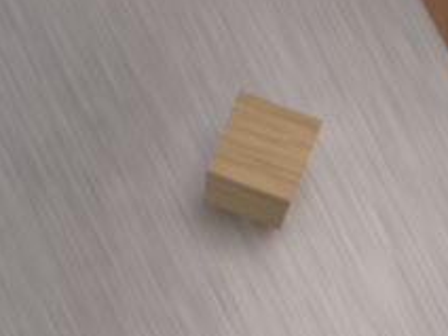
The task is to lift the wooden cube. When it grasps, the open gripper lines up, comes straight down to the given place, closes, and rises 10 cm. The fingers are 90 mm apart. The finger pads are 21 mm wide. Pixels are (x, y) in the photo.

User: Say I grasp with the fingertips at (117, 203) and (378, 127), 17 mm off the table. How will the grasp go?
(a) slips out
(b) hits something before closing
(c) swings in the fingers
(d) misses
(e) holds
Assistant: e
